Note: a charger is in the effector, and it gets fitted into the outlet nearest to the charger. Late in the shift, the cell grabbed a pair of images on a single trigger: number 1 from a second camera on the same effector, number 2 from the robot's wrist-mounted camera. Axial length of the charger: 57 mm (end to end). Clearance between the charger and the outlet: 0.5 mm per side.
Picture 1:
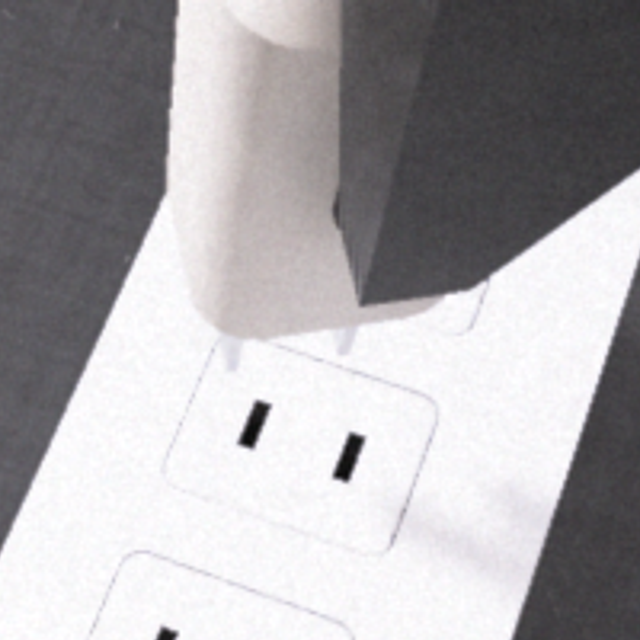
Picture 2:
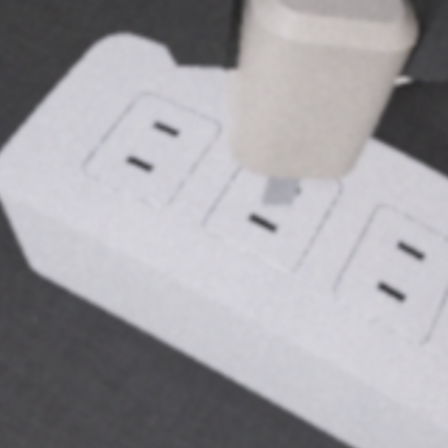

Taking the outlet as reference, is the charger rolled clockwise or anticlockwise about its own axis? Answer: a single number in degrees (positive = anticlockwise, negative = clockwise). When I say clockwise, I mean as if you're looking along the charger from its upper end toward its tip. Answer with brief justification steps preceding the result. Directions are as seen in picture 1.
Across its tip, its midline runs from x=219, y=351 to x=343, y=332
Matched to the outlet, that would run from x=222, y=321 to x=341, y=361
So it's rolled about 31° anticlockwise
Answer: 31
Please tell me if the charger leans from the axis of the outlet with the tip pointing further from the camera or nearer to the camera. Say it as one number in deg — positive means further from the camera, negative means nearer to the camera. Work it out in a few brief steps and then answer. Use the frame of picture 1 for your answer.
Tip at x=281, y=341
30 mm back along its center line: x=330, y=146
If it were straight, that would be at x=335, y=134
The difference has a component of 12.5 px nearer to the camera
At about 9.35 px/mm, that's 12.5 / 9.35 = 1.3 mm
Its upper end leans asin(1.3 / 30) = 2° that way, so its tip points further from the camera
Answer: 2
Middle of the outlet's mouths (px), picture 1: x=301, y=440
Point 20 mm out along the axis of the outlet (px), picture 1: x=333, y=345
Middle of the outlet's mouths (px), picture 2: x=275, y=203
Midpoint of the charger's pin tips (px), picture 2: x=274, y=178
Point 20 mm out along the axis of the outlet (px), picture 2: x=286, y=154
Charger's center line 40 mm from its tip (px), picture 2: x=312, y=47
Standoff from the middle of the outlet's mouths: 17.8 mm
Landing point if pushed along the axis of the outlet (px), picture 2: x=264, y=221
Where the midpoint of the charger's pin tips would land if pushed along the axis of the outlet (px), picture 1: x=259, y=426
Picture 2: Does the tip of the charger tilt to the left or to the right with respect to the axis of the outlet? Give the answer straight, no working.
Left
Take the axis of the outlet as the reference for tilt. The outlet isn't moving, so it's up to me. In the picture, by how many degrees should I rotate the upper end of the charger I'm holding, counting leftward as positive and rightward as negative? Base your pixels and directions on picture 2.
2°
